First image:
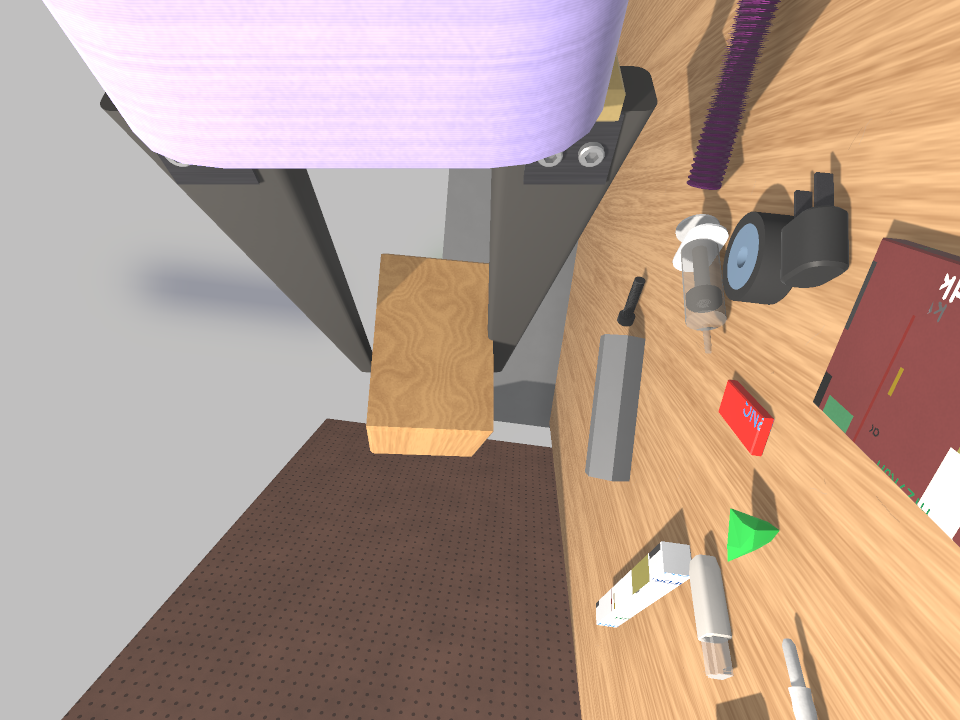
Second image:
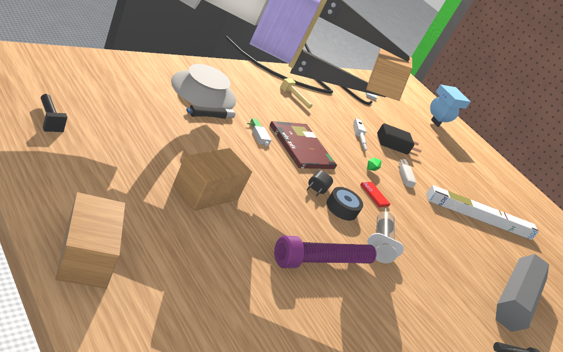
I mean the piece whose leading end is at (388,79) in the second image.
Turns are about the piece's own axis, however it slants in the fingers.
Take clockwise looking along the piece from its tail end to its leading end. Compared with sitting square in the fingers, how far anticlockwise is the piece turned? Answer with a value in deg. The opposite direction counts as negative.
-9.6
